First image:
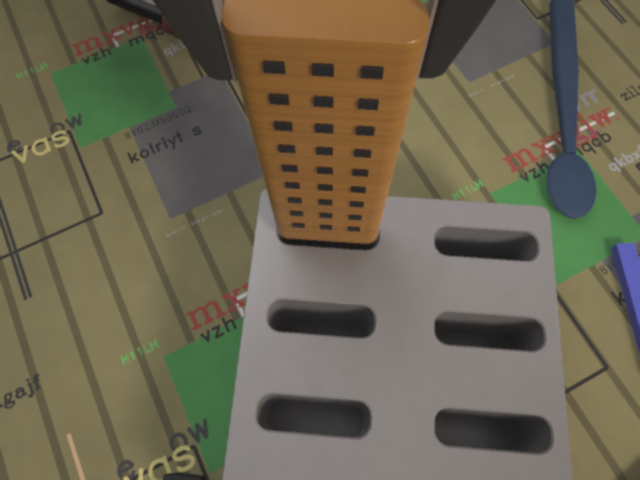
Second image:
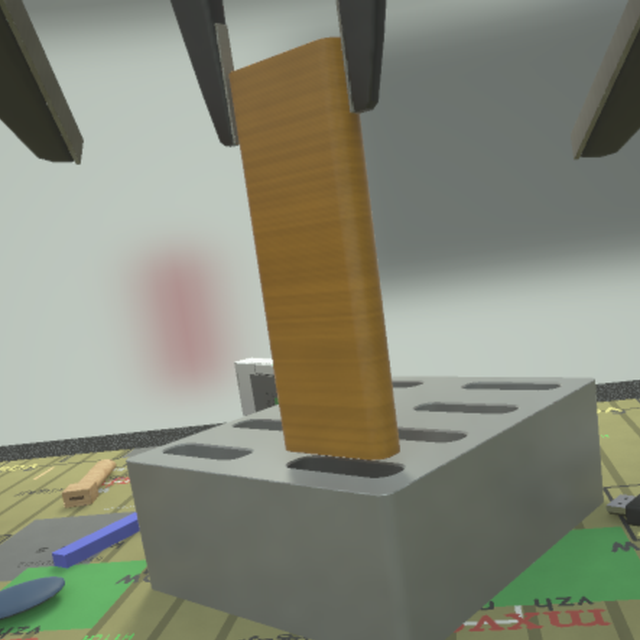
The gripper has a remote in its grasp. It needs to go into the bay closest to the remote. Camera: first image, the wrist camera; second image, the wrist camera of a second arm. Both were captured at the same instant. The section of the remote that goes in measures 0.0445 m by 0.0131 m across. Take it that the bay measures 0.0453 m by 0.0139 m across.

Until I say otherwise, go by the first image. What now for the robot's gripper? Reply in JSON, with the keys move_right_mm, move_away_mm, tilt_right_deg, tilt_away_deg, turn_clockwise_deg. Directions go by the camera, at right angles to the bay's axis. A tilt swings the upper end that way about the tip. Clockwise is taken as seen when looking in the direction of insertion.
{"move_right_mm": 0.1, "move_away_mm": -0.2, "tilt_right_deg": 0, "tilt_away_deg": 0, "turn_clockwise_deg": 0}
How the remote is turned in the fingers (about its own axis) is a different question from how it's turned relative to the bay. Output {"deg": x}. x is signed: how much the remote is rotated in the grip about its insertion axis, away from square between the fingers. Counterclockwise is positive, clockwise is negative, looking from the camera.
{"deg": -5}
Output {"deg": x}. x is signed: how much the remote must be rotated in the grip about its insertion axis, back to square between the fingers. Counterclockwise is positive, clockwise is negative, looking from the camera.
{"deg": 5}
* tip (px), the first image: (327, 227)
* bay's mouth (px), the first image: (327, 232)
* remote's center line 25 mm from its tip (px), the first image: (327, 203)
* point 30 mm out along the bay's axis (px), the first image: (327, 204)
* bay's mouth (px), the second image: (343, 465)
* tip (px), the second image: (340, 450)
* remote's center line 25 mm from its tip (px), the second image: (330, 376)
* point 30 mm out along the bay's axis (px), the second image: (330, 377)
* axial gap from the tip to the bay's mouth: 5.5 mm
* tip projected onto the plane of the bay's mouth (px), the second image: (342, 466)
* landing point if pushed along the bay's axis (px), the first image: (327, 231)
